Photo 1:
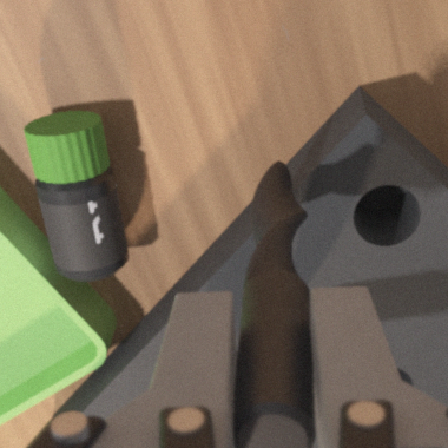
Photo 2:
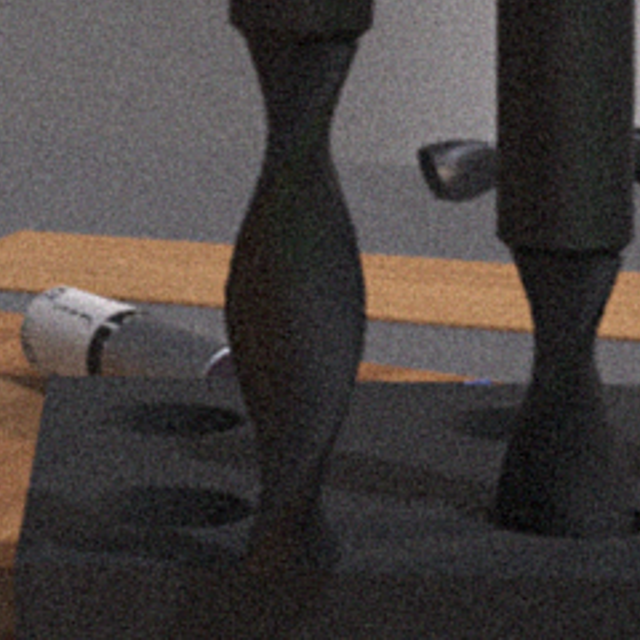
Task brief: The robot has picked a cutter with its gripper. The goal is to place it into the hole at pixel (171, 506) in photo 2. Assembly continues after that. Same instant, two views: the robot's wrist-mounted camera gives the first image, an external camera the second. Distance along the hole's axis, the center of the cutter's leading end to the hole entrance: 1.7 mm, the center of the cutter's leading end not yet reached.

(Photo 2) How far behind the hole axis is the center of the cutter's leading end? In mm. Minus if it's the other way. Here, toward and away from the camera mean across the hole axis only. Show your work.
Photo 2: leading end at (289, 563), hole at (171, 506)
Photo 1: leading end at (280, 185), hole at (386, 216)
Let g be the gap along the axis, d the offset away from photo 2's camera, and s the offset to the right in photo 2
s ≈ 11.1 mm
In photo 2 it looks -4.9 mm out along the axis: 0.97 g + 0.26 d = -4.9
In photo 1 it looks -13.3 mm out along the axis: 0.44 g + 0.77 d + 0.47 s = -13.3
Solving: g = 1.6 mm, d = -25.0 mm
=> -25.0

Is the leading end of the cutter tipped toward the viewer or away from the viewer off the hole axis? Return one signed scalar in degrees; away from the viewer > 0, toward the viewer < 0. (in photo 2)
-1

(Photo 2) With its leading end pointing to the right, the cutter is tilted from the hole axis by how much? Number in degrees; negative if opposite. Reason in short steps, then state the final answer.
Leading end at (289, 563)
50 mm back along its center line: (300, 22)
If it were straight, that would be at (286, 23)
The difference has a component of 14.3 px to the right
At about 11.37 px/mm, that's 14.3 / 11.37 = 1.3 mm
Its rear end leans asin(1.3 / 50) = 1° that way, so its leading end points to the left
=> -1

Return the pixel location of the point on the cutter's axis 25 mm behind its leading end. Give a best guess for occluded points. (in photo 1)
(278, 235)

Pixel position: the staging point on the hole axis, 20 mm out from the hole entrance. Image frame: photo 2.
(169, 311)

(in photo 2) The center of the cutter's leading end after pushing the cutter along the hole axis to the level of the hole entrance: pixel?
(289, 581)

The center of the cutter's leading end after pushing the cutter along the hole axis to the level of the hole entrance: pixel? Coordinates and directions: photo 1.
(280, 182)
